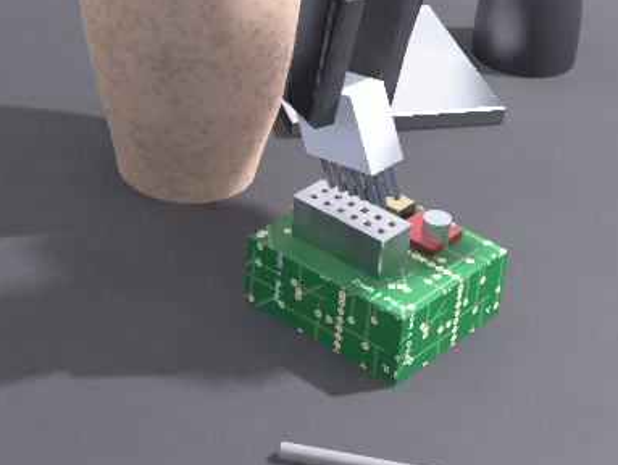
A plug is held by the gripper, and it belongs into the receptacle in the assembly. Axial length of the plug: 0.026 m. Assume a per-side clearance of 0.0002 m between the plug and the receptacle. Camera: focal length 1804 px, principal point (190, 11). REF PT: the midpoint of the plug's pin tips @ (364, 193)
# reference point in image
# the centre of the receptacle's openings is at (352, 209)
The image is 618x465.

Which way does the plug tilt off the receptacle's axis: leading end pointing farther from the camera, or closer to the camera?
Closer
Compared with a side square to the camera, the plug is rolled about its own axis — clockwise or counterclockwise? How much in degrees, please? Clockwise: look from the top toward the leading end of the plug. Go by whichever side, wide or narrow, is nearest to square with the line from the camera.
31.5° counterclockwise
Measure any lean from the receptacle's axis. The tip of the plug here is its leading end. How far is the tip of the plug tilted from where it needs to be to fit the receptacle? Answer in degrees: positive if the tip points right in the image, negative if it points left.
+19.2°
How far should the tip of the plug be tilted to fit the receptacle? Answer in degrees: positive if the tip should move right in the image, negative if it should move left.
-19.2°
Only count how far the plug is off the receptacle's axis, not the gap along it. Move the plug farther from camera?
Yes
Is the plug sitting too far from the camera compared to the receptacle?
No
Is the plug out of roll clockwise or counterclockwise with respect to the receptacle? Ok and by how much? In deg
13.3° clockwise
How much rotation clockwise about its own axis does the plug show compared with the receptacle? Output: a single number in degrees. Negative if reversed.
13.3
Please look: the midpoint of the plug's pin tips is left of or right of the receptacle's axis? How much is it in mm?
2.1 mm right
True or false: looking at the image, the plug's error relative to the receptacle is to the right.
True
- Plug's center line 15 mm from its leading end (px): (346, 127)
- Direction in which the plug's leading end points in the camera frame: [0.27, 0.91, 0.31]
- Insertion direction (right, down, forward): [-0.05, 0.90, 0.44]
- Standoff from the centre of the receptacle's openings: 6.1 mm
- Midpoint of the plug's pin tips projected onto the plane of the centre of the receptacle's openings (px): (361, 218)
